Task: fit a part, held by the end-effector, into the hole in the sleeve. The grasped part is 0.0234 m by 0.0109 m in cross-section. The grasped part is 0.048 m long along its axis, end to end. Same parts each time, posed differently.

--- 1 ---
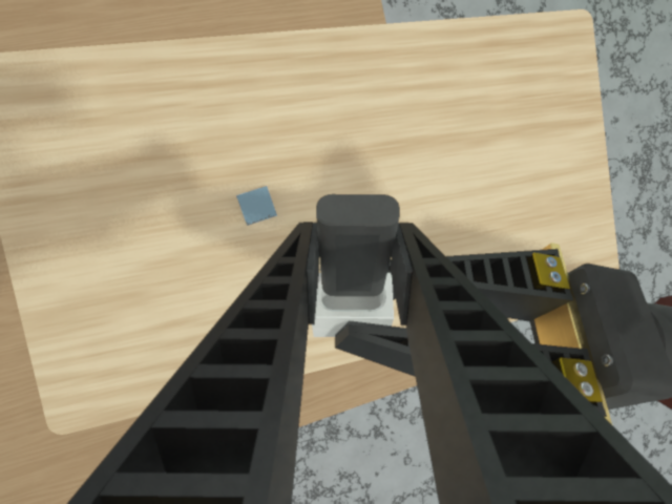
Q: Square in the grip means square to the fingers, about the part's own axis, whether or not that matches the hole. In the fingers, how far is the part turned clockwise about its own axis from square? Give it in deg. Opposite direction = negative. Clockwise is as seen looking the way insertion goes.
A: 0
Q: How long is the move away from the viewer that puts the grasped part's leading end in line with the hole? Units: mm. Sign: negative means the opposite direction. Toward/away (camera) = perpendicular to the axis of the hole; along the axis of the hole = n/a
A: 0.0
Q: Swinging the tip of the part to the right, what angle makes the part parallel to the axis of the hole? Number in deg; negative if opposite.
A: 0
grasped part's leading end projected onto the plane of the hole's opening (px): (352, 294)

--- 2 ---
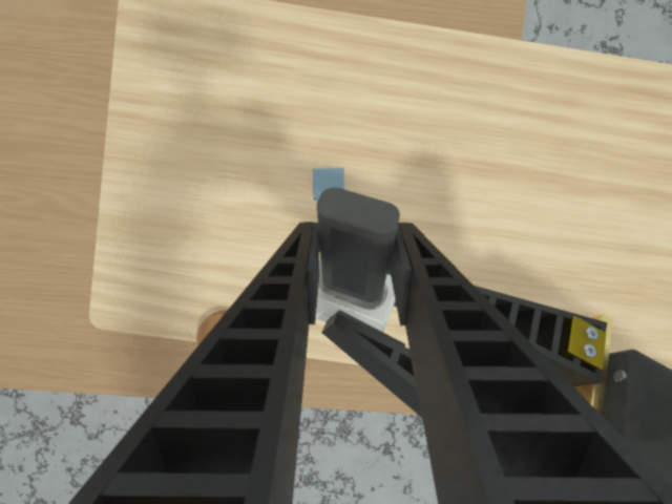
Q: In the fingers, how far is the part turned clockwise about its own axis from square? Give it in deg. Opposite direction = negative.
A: 20
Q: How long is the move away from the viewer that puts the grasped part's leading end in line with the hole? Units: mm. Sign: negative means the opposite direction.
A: 0.1
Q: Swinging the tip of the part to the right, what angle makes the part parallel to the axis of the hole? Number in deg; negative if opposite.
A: 0
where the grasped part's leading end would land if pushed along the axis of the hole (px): (352, 285)
